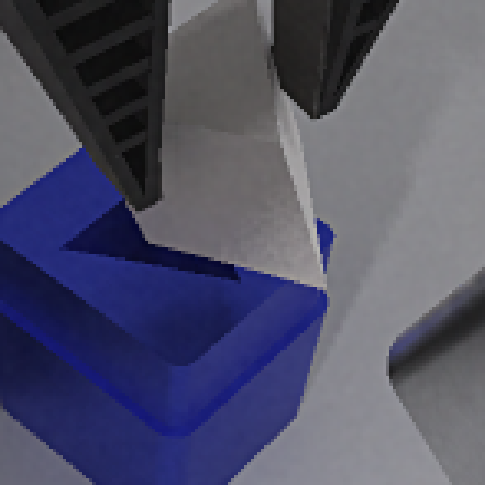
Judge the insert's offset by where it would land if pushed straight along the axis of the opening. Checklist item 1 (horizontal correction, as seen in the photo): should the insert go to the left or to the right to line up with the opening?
Left
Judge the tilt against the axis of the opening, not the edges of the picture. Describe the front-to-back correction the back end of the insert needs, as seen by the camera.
Leaning away from the camera
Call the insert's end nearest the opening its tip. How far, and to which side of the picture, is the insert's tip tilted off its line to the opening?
17° to the right
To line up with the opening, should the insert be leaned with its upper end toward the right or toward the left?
Its upper end should be leaned toward the right.
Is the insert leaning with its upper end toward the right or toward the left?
Its upper end is leaning toward the left.
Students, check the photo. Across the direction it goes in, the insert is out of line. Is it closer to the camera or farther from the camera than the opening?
Closer
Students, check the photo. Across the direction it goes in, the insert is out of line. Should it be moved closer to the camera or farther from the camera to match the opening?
Farther
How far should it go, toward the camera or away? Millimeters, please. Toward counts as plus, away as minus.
-10.3 mm
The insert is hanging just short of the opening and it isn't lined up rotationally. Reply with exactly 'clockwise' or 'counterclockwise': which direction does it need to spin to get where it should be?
counterclockwise
